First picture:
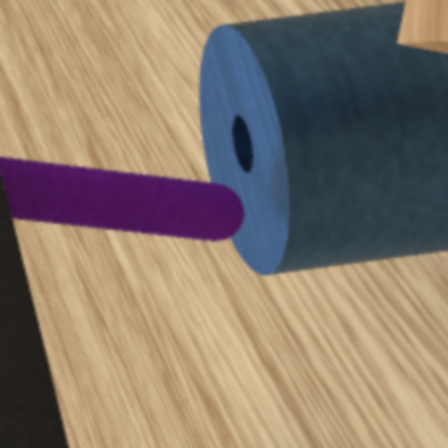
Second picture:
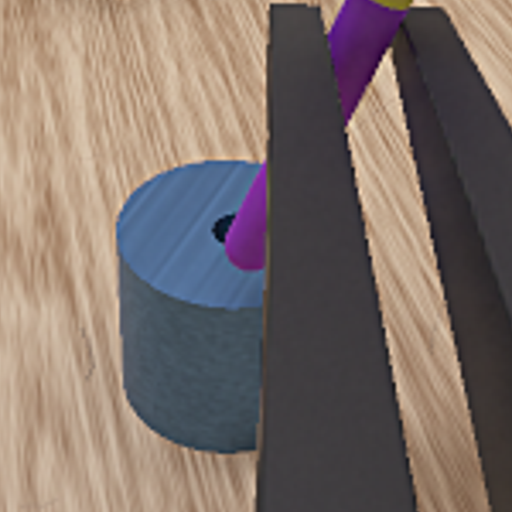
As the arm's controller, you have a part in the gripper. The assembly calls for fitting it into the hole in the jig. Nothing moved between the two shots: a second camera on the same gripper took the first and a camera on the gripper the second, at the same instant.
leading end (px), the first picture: [239, 215]
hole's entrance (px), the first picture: [242, 144]
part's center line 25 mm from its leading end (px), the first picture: [43, 192]
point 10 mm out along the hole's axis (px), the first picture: [163, 154]
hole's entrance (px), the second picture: [238, 230]
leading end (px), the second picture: [241, 263]
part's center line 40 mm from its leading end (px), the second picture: [373, 9]
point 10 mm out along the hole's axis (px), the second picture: [241, 174]
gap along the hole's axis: 4 mm
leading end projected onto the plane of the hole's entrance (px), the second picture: [240, 287]
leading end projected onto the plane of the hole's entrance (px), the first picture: [275, 210]
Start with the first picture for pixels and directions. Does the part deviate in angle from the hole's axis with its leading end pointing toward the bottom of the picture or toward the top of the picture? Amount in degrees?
down, 13°
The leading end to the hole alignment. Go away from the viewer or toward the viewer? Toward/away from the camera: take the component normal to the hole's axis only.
away
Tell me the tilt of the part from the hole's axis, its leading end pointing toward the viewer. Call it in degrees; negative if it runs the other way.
-14
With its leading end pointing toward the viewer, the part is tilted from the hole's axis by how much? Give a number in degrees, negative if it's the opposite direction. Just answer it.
-14
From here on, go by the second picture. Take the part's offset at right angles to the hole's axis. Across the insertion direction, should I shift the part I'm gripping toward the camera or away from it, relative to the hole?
I should shift it away from the camera.
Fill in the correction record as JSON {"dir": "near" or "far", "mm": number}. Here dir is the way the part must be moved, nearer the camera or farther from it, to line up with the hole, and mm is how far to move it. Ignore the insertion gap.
{"dir": "far", "mm": 11}
